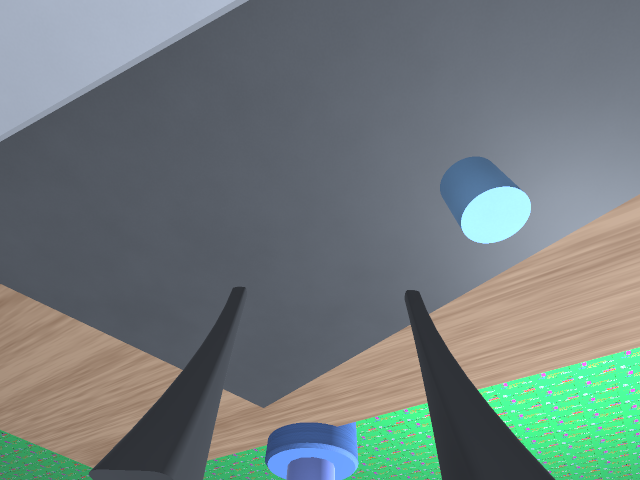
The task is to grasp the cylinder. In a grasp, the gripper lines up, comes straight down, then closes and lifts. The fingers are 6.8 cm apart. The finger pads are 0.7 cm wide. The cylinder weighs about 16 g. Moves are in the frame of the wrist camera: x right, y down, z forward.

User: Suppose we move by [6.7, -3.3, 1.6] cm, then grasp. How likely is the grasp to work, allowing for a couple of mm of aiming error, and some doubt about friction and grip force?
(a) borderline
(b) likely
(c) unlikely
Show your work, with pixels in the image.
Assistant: Open fingertips: [392, 216] and [535, 218]
Their height above the table: 1.0 cm
Way in: clear.
The fingers overlap it by 2.1 cm from their tips.
They meet a corner or a slope.
That's too steep for friction to hold.
Answer: c
